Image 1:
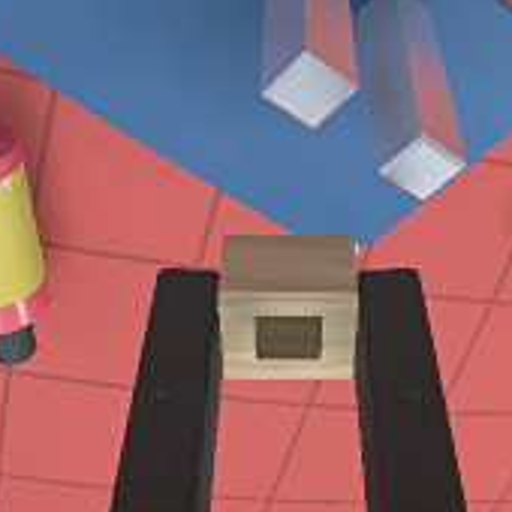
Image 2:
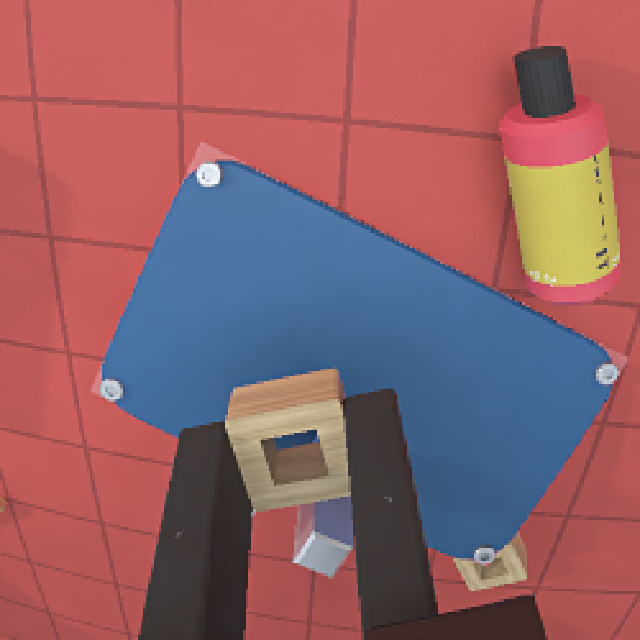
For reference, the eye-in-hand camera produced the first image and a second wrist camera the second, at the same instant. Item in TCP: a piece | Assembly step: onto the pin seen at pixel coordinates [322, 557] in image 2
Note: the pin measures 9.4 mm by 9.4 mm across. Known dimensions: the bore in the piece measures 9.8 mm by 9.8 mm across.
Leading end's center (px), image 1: (288, 280)
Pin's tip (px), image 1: (309, 95)
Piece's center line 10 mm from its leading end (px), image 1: (288, 328)
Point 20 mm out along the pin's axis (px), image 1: (312, 198)
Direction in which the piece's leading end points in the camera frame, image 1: [0.00, -0.53, 0.85]
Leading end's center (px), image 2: (297, 423)
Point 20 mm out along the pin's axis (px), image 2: (321, 619)
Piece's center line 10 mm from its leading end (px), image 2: (295, 452)
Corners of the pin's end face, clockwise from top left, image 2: (314, 537), (348, 551), (330, 576), (298, 563)
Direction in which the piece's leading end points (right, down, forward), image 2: [0.03, -0.28, 0.96]
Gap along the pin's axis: 3.5 mm
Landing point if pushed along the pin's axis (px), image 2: (298, 415)
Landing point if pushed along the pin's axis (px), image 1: (288, 264)

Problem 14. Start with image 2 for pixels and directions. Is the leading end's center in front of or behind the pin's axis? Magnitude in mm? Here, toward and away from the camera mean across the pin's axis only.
33.1 mm in front

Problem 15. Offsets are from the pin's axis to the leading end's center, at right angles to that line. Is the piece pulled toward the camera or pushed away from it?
pulled

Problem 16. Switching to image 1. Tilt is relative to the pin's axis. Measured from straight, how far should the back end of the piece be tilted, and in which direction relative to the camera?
4°, away from the camera

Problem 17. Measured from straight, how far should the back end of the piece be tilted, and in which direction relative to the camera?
4°, away from the camera
